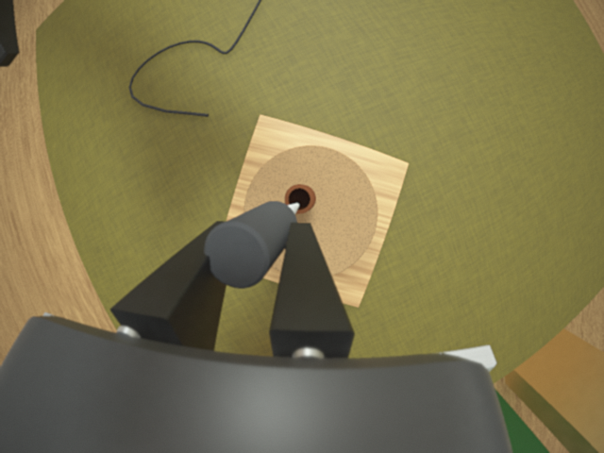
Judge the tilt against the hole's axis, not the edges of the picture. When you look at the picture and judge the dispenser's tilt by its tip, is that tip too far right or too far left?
The tip is too far right.
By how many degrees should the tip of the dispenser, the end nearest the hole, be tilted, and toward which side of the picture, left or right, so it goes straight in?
7° to the left
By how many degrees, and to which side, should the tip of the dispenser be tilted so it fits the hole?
7° to the left
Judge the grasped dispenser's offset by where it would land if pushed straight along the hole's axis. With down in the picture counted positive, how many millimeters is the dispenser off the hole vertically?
4 mm
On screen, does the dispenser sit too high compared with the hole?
No
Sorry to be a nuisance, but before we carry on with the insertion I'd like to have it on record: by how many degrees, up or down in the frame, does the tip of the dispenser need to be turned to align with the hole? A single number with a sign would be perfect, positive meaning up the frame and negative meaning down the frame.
-6°
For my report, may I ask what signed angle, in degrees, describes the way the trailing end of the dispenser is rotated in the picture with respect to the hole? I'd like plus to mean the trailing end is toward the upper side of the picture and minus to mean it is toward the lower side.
-6°
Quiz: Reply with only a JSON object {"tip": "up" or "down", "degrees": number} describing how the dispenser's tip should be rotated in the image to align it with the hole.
{"tip": "down", "degrees": 6}
